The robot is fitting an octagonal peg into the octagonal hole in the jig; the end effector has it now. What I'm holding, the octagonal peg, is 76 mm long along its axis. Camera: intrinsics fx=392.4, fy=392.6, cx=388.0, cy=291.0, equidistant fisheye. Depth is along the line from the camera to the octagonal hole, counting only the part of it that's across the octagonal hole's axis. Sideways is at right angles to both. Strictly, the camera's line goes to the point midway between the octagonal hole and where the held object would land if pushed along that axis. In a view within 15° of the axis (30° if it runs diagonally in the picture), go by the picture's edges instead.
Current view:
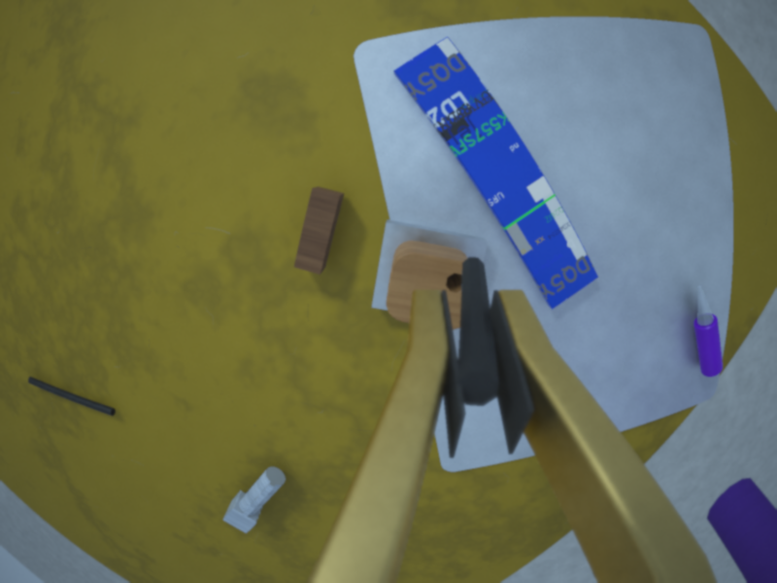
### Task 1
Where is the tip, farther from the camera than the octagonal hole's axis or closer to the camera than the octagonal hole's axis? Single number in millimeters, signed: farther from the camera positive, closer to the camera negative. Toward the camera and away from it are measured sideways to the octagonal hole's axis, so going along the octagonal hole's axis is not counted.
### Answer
-8.9
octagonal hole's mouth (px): (456, 283)
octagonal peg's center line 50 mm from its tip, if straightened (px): (505, 317)
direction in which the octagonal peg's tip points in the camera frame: [0.18, -0.37, 0.91]
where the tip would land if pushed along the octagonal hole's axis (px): (464, 255)
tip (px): (473, 267)
